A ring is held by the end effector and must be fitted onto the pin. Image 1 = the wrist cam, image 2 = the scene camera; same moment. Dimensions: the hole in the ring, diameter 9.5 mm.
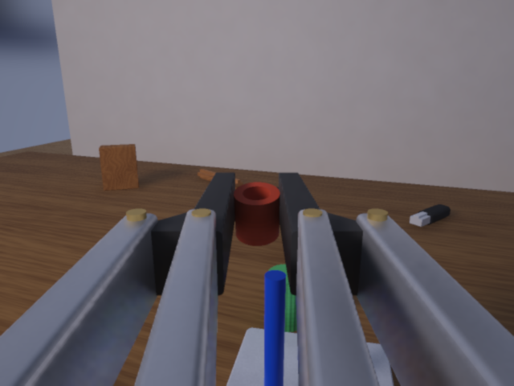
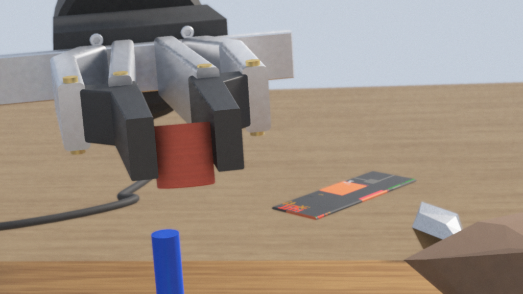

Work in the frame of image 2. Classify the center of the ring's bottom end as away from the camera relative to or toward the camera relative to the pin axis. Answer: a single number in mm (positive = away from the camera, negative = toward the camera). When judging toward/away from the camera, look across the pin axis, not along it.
-4
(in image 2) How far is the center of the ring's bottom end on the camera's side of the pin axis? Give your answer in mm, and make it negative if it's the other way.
+4
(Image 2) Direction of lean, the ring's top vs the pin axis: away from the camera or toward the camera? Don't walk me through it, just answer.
away
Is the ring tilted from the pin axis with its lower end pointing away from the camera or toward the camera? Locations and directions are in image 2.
toward
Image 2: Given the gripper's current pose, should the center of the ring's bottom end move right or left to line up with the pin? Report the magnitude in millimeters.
left, 7 mm
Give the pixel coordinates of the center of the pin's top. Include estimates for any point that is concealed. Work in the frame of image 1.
(275, 275)
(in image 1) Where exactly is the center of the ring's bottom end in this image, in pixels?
(257, 233)
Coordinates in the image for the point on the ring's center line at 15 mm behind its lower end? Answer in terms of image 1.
(256, 197)
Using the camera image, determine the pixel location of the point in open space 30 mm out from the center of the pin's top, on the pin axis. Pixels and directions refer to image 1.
(276, 195)
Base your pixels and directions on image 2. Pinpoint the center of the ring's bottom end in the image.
(186, 185)
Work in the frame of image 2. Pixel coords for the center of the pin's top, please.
(165, 233)
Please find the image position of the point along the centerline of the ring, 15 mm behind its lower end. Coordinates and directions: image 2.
(181, 130)
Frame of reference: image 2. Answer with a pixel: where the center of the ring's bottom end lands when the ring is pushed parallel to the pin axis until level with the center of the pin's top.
(190, 236)
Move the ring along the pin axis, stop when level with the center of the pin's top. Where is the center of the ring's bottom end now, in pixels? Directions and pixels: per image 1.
(257, 269)
